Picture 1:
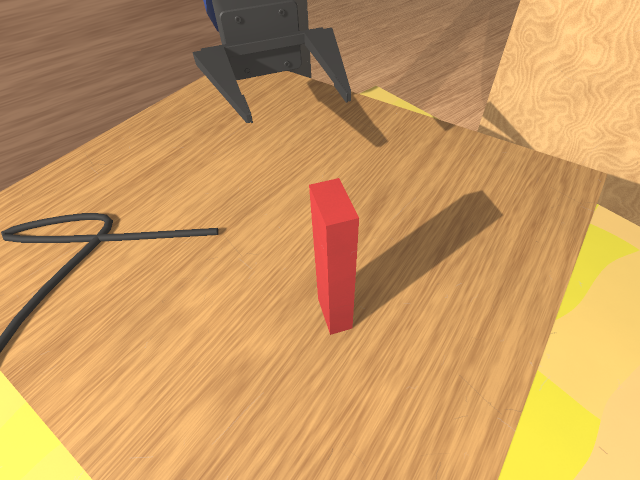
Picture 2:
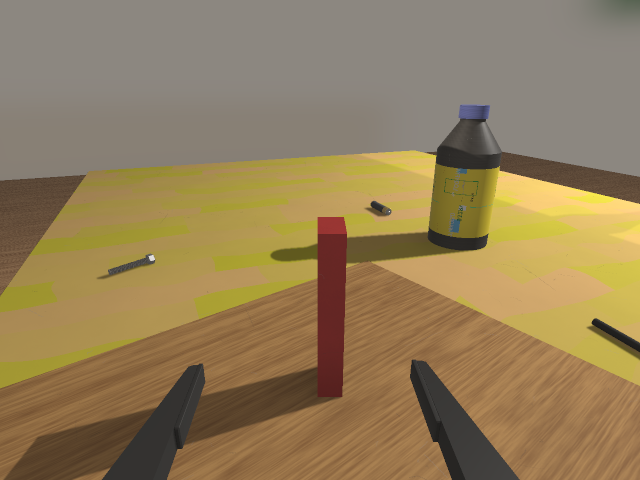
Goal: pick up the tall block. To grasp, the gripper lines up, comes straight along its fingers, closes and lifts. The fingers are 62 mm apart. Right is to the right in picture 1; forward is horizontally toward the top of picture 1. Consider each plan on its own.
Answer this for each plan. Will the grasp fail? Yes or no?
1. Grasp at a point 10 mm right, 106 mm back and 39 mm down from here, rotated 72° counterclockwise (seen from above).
Yes
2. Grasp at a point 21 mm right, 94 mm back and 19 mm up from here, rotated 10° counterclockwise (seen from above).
Yes
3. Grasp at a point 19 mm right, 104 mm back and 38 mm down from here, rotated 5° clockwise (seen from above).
No
